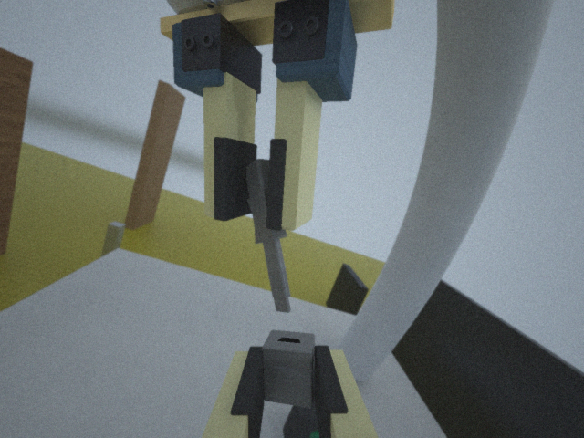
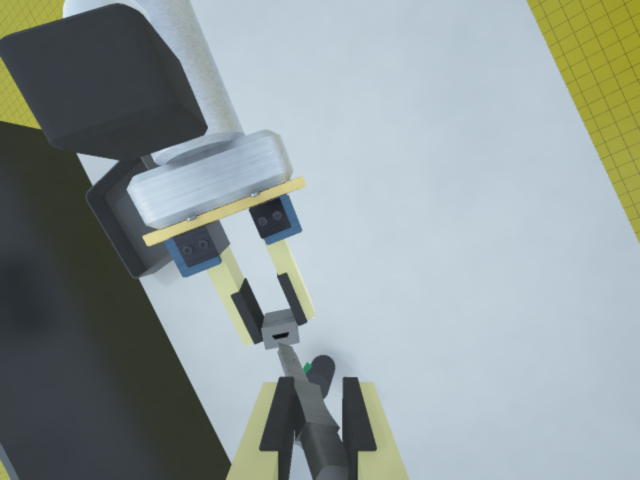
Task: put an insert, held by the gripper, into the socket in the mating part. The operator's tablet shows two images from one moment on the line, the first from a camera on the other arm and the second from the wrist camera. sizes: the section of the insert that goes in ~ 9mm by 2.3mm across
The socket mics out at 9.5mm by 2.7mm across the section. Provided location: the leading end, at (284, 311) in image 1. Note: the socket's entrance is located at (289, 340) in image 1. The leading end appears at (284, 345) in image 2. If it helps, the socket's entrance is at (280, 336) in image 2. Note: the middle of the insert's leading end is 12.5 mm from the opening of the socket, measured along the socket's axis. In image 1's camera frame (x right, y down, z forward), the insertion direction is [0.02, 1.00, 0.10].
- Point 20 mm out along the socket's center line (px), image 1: (288, 293)
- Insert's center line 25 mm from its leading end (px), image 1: (272, 251)
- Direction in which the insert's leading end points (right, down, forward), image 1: [0.20, 0.97, -0.13]
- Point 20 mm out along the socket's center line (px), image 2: (280, 354)
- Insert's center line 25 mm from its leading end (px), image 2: (297, 381)
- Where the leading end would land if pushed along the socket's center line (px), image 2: (284, 334)
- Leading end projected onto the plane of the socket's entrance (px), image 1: (284, 339)

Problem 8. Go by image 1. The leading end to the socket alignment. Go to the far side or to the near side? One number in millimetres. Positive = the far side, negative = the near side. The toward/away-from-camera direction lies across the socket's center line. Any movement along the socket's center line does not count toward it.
-0.2

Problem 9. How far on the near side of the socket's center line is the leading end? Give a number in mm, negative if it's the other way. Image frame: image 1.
-0.2

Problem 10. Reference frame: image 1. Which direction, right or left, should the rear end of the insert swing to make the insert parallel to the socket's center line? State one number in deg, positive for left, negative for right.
-9

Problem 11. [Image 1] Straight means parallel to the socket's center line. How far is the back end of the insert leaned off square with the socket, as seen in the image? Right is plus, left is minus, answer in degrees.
-9°

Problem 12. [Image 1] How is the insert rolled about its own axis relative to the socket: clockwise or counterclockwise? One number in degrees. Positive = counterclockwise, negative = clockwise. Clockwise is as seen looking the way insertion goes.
-39

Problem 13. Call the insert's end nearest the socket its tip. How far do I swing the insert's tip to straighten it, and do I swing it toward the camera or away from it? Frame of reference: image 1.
13°, away from the camera
